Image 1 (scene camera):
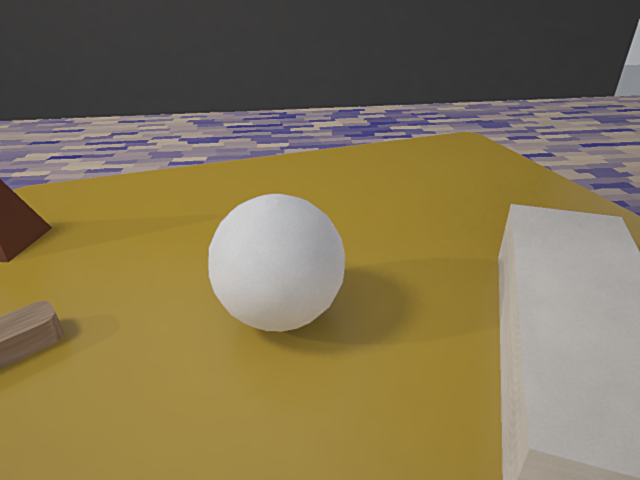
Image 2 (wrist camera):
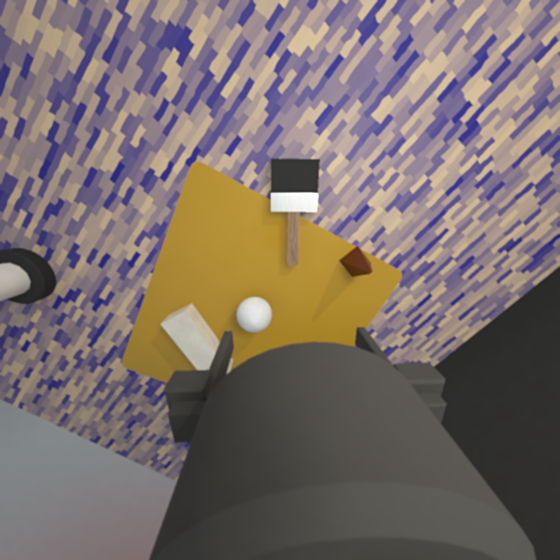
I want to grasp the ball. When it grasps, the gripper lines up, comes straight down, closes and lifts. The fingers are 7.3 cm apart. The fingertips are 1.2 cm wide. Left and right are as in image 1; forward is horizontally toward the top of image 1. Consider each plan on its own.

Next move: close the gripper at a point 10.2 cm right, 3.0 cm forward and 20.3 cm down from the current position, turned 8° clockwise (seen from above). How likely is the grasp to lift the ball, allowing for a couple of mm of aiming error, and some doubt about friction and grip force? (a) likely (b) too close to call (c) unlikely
b

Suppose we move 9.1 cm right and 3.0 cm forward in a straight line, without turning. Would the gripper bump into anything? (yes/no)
no

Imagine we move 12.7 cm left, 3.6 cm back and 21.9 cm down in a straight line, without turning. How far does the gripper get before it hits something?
All the way

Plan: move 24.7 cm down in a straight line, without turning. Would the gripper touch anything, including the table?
Yes.
